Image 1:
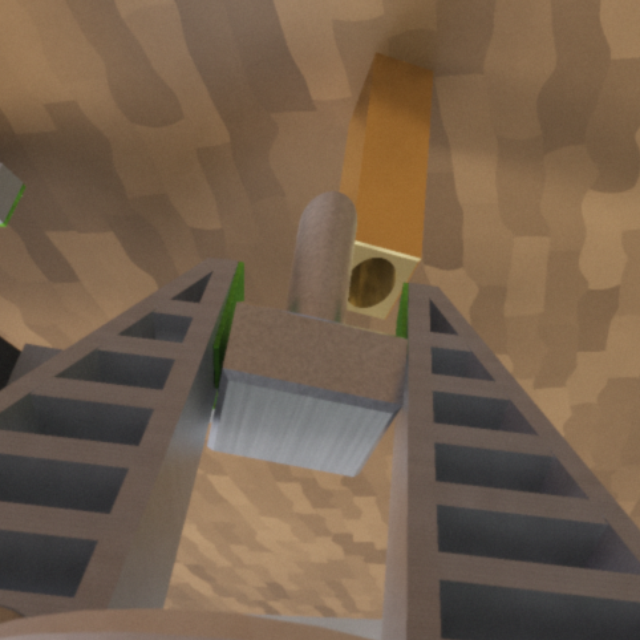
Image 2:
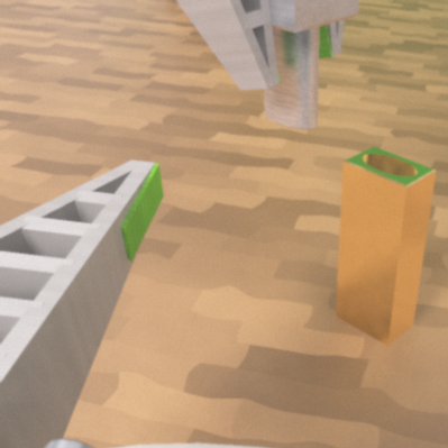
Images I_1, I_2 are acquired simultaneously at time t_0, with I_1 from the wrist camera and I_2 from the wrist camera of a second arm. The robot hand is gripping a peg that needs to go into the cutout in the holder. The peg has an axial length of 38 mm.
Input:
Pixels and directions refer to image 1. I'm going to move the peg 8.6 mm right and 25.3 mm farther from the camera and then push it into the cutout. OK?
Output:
Not yet. Roll the peg 2° clockwise, as seen from its back end. Then make that move, and slide it straight in.

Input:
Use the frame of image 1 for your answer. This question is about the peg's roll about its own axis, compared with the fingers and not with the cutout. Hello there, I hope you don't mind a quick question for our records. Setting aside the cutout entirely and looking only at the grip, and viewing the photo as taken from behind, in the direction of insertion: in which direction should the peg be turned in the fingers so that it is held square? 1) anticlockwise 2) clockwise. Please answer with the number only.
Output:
1

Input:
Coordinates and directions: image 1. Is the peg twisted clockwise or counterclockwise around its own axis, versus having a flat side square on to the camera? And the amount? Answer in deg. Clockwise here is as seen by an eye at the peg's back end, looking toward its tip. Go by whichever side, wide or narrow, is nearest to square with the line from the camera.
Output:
clockwise, 7°

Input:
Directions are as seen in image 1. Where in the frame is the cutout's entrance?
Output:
[369, 283]

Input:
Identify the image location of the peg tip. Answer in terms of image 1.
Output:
[327, 224]

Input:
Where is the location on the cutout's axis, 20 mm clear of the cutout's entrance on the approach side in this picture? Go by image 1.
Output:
[360, 370]

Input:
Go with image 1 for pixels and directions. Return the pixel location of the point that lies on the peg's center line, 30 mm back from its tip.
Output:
[304, 384]

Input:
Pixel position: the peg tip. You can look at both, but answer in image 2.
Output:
[290, 120]

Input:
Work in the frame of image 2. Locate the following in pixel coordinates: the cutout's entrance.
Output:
[389, 164]

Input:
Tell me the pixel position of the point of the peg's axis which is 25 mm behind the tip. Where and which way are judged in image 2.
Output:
[290, 19]

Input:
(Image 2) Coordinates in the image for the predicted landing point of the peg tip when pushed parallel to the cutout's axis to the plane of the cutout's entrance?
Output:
[291, 153]

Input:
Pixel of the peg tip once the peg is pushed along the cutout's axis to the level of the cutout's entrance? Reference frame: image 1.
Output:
[334, 183]
